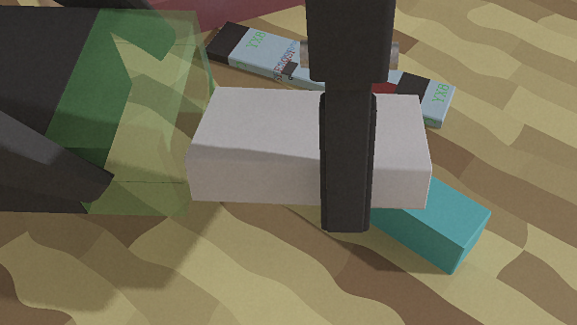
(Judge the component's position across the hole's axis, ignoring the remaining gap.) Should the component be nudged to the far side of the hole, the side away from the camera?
Yes
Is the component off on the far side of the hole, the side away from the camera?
No
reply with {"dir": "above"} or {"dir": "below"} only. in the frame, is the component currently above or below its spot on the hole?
{"dir": "below"}
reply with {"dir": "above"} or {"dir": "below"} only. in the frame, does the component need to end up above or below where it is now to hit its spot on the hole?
{"dir": "above"}
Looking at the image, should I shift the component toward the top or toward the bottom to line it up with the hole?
Shift it toward the top of the image.
